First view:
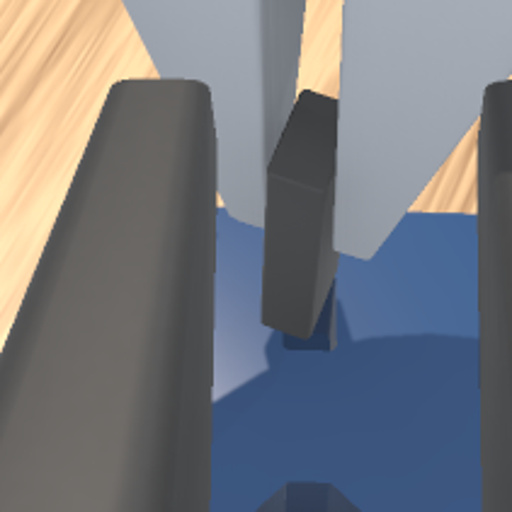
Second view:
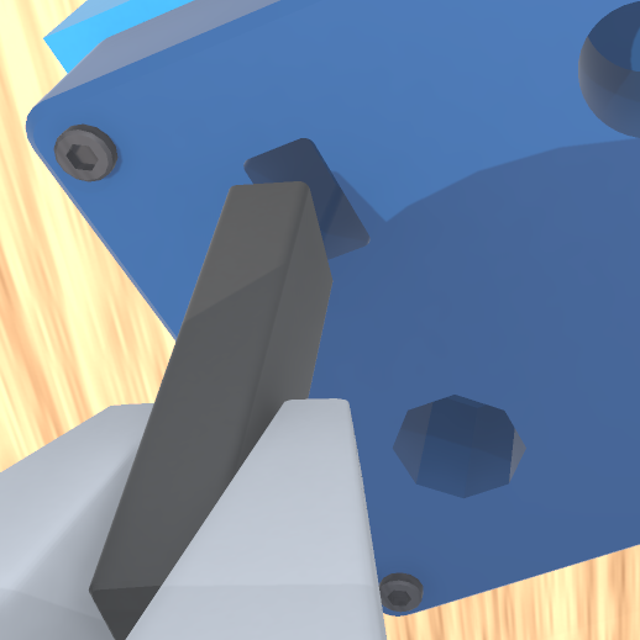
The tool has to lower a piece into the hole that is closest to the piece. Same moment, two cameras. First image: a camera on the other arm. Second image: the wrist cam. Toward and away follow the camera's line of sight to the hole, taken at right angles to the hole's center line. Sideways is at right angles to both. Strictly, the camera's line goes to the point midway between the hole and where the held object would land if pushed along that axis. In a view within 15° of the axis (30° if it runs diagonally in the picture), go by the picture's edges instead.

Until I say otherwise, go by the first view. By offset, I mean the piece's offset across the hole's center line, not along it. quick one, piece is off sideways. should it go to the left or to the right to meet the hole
to the right
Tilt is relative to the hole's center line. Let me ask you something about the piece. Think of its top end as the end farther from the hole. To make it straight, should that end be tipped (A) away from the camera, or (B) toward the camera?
A
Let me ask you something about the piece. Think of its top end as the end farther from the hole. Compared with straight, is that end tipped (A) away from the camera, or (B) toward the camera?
B
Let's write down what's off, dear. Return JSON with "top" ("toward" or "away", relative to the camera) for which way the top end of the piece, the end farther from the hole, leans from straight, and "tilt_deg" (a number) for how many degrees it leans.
{"top": "toward", "tilt_deg": 8}
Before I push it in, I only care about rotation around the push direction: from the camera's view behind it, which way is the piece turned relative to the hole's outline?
Clockwise
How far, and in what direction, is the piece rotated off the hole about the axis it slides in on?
20 degrees clockwise
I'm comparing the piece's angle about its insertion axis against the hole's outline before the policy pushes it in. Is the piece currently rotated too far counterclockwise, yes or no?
No.
